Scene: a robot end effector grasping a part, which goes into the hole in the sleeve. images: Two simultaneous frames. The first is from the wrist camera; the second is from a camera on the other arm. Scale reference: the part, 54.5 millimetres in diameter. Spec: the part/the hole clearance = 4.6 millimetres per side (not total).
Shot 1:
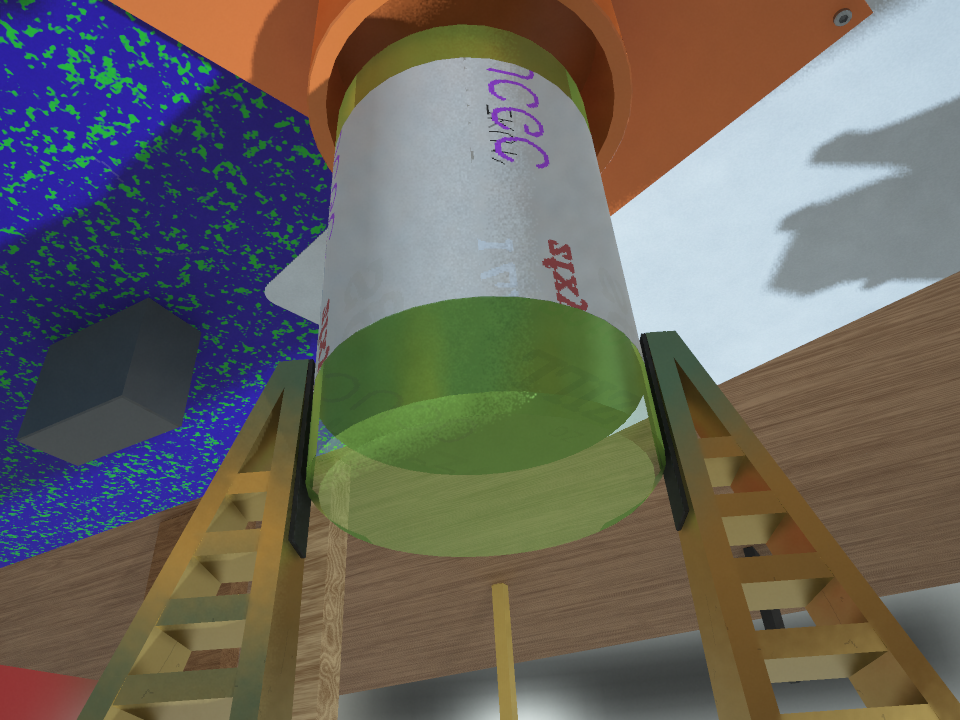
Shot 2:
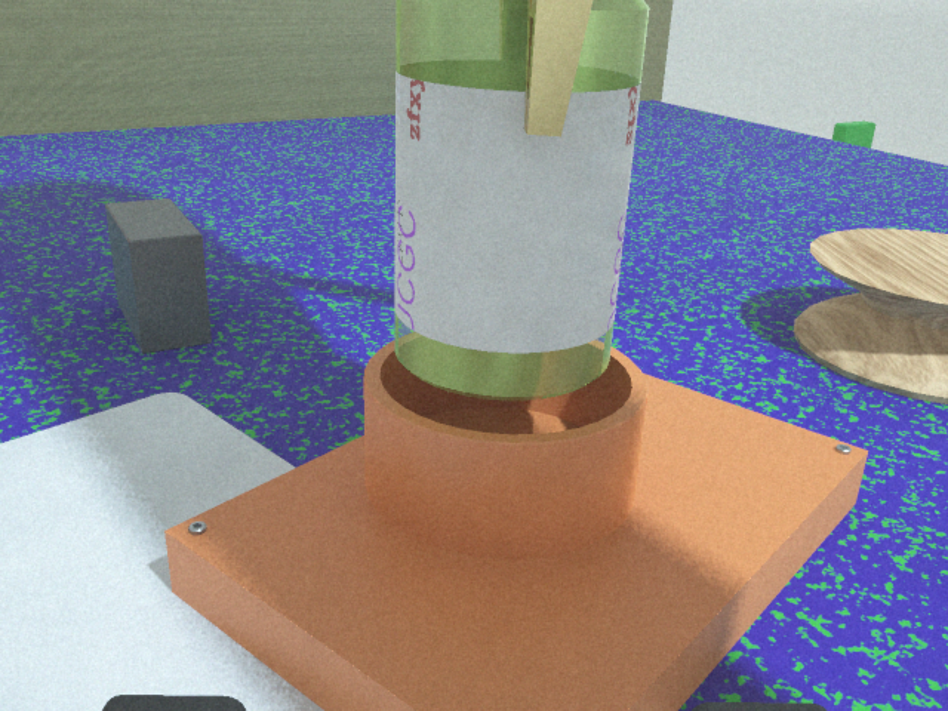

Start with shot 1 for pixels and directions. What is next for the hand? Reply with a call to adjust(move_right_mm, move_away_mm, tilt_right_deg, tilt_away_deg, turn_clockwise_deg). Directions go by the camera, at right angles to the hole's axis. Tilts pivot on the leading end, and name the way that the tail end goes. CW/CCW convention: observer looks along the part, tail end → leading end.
adjust(2.2, -1.1, 0, 0, 0)
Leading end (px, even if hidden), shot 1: (462, 137)
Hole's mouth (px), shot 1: (471, 121)
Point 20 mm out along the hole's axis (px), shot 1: (475, 181)
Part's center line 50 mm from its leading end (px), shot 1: (474, 312)
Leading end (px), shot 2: (501, 355)
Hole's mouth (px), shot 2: (505, 373)
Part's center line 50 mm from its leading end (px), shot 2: (512, 159)
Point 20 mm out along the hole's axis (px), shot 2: (509, 299)
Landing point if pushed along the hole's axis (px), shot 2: (500, 369)
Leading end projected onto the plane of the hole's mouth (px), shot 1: (461, 126)
